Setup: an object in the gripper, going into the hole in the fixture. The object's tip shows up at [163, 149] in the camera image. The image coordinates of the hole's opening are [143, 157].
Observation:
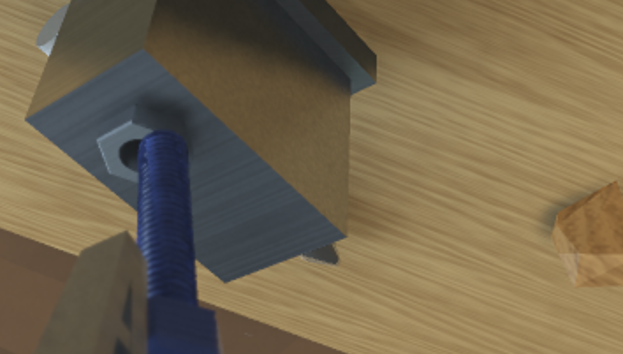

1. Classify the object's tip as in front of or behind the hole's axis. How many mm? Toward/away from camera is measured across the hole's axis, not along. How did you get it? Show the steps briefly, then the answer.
Tip at [163, 149], hole at [143, 157]
Gap along the axis ≈ 8.4 mm
Pushed straight in, it lands at [171, 112]
Its miss has a component of 50.1 px toward the viewer
Scale that way ≈ 3.96 px/mm
Offset = 50.1 / 3.96 = 12.7 mm
Answer: 12.7 mm in front
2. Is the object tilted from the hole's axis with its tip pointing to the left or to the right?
Left
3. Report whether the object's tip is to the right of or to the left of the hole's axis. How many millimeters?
2.9 mm right
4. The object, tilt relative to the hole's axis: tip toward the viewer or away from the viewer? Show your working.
If it were straight, the object would be seen about 48° from end-on
It's seen about 31° from end-on
Its back end leans 48 - 31 = 17° toward the viewer, so its tip points away from the viewer
Answer: Away
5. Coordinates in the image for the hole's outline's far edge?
[139, 173]
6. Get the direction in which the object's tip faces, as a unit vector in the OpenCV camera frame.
[-0.01, -0.43, 0.90]
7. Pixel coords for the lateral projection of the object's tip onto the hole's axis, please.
[134, 193]
